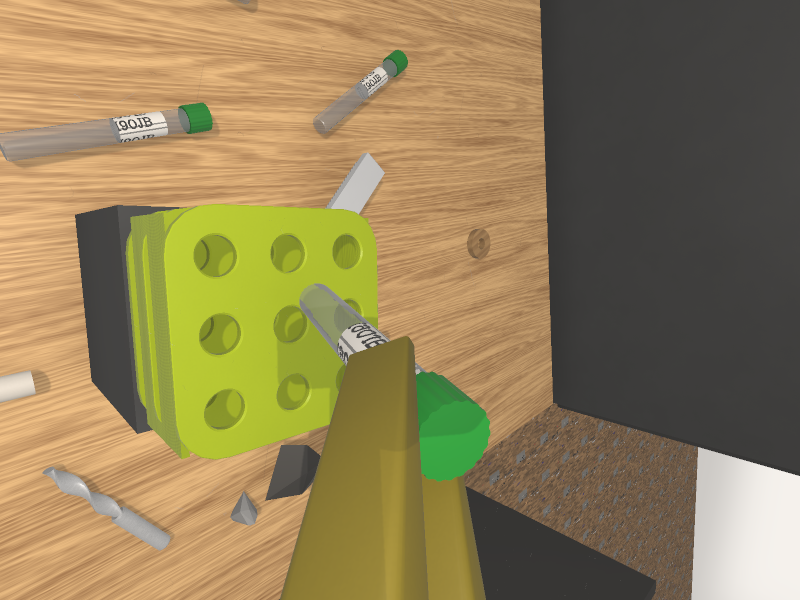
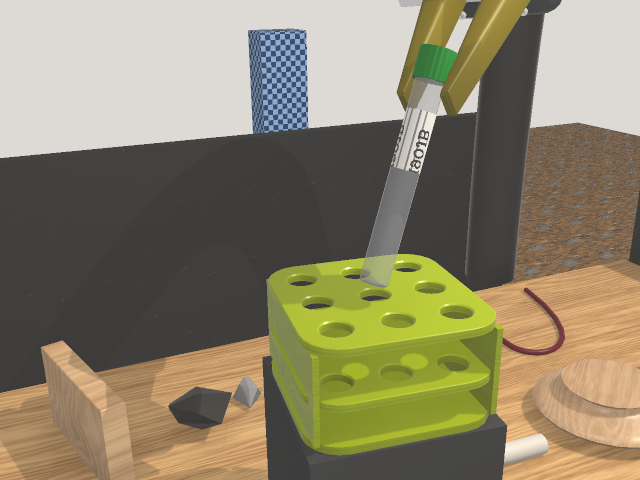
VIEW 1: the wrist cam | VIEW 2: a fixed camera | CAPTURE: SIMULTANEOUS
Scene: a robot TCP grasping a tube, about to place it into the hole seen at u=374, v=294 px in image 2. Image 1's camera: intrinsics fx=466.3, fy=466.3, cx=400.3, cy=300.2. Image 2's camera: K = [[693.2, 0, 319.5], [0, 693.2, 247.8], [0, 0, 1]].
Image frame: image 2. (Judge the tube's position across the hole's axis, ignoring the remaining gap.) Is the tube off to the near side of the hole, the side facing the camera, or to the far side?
near

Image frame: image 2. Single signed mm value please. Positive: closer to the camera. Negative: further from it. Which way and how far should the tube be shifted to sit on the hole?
-12

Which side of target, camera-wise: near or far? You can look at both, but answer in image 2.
Near.

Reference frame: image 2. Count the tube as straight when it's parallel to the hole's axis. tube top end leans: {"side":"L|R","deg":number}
{"side":"R","deg":14.6}

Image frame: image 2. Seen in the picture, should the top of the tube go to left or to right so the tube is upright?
left

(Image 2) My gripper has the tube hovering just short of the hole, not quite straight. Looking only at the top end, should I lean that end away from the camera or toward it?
Toward the camera.

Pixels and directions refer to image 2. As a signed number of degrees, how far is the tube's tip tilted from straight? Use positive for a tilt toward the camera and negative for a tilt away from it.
+14.1°

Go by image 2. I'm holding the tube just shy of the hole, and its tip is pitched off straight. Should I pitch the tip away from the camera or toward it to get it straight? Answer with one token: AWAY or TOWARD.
AWAY
